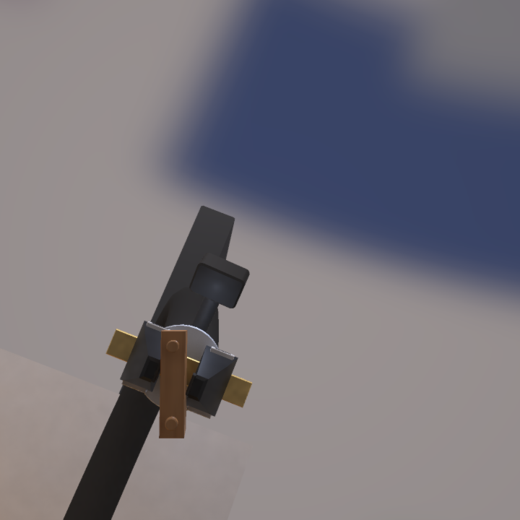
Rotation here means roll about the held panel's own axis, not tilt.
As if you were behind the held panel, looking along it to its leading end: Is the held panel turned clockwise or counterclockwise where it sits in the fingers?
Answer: Clockwise
